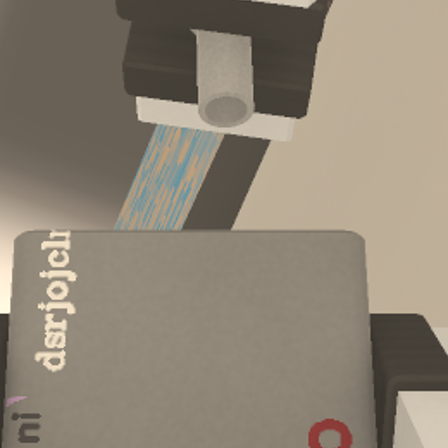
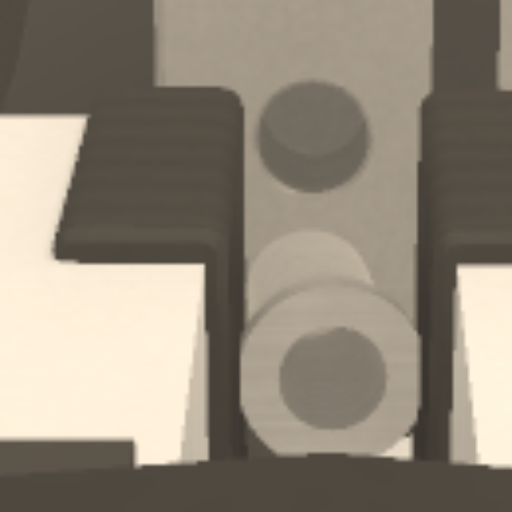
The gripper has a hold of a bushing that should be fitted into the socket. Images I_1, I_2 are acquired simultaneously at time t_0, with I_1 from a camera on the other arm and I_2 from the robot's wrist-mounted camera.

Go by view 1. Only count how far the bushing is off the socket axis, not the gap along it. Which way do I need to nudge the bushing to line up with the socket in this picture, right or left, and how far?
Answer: Left, 4.2 mm

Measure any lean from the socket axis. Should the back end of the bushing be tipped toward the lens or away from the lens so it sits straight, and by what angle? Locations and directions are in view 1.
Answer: Toward the lens, 5°

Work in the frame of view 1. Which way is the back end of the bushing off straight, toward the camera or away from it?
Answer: Away from the camera, by 5°.
